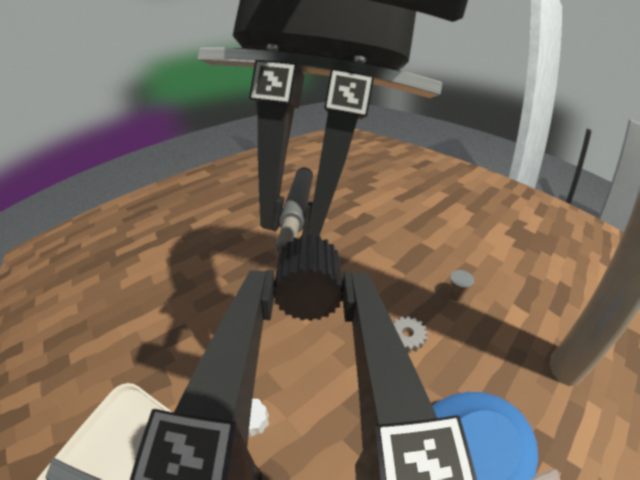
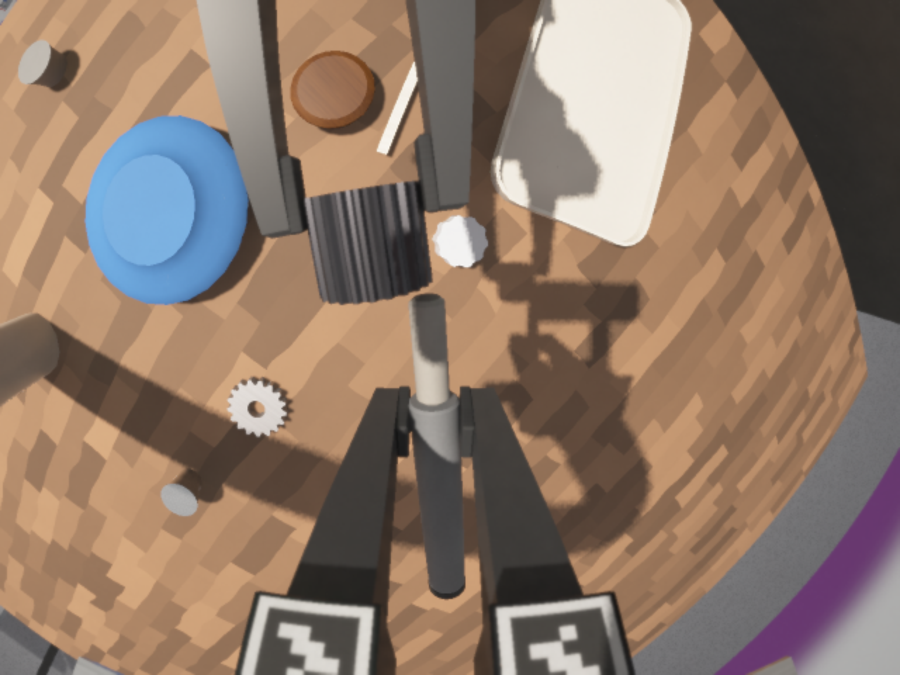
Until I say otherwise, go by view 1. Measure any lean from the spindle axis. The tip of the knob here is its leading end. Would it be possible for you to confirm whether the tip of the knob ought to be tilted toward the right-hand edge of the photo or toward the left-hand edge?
It ought to be tilted toward the right-hand edge.
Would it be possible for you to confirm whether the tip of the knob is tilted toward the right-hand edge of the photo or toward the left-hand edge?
It is tilted toward the left-hand edge.
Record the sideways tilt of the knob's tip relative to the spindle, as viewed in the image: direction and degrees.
Left, 3°
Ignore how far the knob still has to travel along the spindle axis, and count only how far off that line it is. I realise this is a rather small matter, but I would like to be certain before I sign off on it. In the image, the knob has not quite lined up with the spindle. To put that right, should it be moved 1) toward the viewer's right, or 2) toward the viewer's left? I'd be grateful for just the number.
2
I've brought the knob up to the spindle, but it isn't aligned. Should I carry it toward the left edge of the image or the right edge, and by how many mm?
The left edge, 10.0 mm
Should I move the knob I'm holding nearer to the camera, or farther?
I should move it nearer.
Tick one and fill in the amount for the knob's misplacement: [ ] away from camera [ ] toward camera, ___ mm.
Away from camera, 0.9 mm
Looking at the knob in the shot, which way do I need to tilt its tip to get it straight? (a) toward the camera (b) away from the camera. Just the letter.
b
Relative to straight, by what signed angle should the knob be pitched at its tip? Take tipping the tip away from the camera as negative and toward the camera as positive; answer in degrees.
-2°
